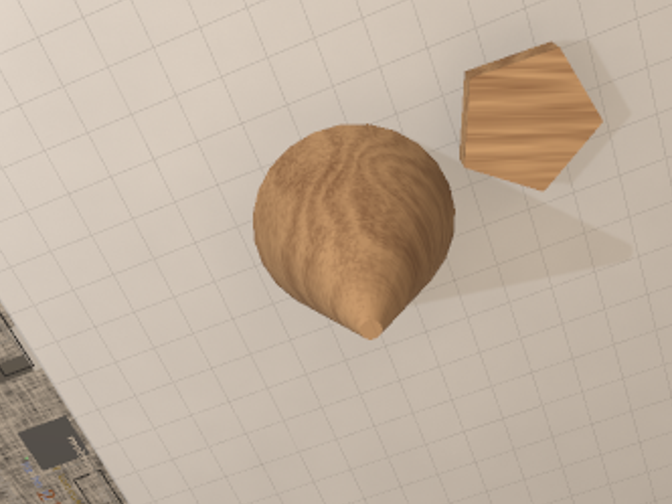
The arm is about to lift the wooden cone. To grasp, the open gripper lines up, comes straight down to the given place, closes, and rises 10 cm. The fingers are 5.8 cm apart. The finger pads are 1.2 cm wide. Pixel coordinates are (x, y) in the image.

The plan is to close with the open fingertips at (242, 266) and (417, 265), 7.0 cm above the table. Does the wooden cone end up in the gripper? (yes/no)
no
